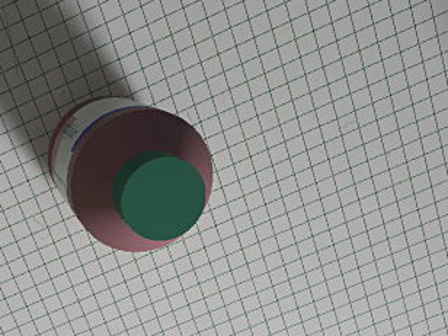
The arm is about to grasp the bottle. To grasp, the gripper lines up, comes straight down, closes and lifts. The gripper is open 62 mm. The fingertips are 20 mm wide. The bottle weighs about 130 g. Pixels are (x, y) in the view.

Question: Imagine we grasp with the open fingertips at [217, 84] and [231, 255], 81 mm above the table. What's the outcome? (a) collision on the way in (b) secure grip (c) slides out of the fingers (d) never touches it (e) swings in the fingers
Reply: c
